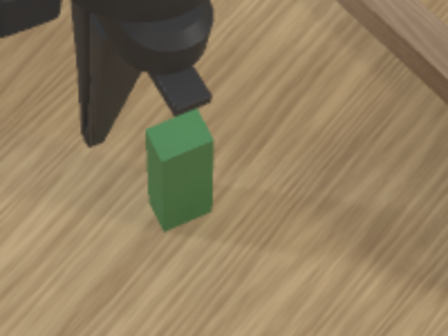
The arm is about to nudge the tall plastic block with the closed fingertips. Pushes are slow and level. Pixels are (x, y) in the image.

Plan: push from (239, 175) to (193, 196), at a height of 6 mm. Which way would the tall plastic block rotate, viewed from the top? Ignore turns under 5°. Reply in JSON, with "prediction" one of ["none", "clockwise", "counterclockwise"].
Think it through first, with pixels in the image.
In the image, it goes mostly left.
The center of mass is at (180, 172). Projected to the push's height, it's at (180, 201).
The push's line passes through the center of mass.
Pushing left, through the center of mass, slides it with almost no turn.
Answer: {"prediction": "none"}
